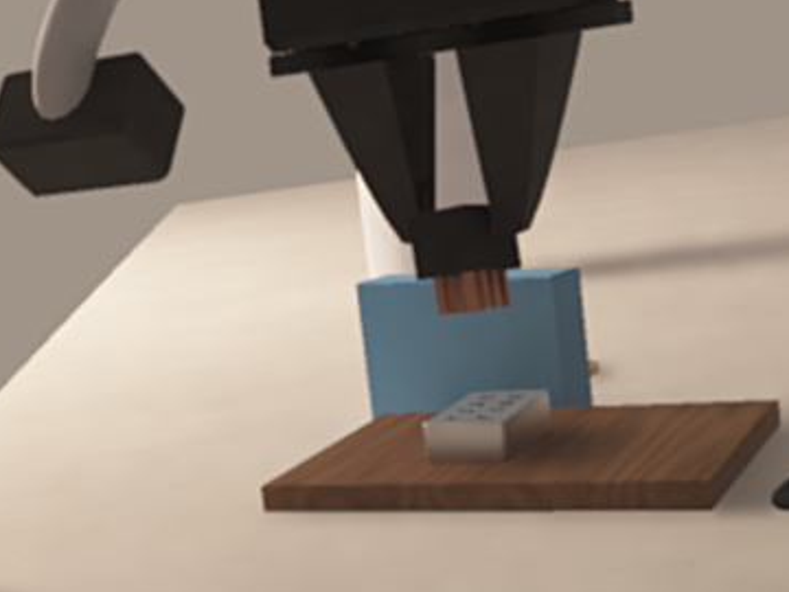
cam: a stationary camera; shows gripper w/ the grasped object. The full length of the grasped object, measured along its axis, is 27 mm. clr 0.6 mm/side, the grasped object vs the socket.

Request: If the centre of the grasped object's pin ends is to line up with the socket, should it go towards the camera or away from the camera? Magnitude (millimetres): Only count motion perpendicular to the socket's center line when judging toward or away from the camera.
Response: Unclear from this view: somewhere between 11.0 mm towards and 2.0 mm away. I'd look again from closer, or from another side.
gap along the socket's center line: 26.4 mm
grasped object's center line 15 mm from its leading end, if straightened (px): (469, 254)
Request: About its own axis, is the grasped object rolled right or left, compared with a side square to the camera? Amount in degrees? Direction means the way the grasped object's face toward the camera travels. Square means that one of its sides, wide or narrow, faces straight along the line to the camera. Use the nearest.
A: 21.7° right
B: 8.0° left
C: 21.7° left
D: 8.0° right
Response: C
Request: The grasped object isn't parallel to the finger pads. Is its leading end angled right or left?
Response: right
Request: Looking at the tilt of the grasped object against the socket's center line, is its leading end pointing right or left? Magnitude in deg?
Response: 2.2° right
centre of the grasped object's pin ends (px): (476, 310)
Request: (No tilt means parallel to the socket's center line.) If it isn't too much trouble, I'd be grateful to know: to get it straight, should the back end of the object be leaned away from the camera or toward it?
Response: Toward
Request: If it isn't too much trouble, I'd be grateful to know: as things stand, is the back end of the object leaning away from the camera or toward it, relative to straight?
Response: Away
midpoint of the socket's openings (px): (486, 406)
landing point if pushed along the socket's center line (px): (486, 406)
